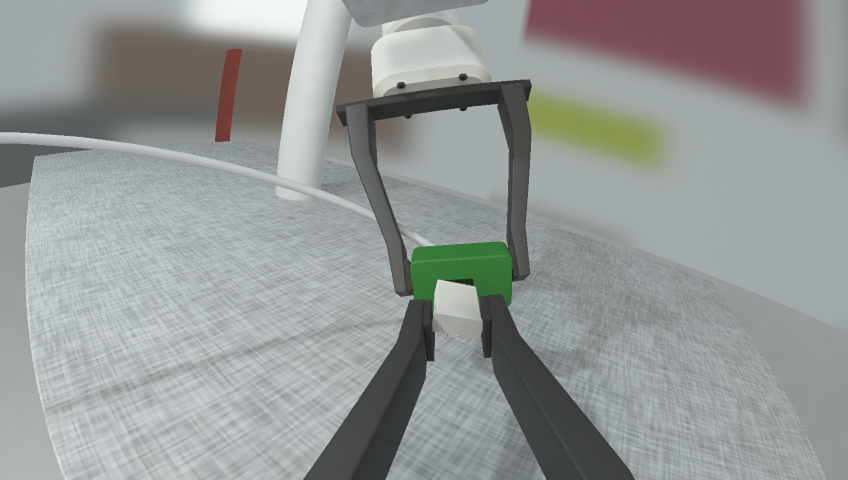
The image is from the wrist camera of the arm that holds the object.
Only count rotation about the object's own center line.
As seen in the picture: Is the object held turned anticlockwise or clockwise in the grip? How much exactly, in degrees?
clockwise, 16°

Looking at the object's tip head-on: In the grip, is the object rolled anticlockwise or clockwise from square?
anticlockwise
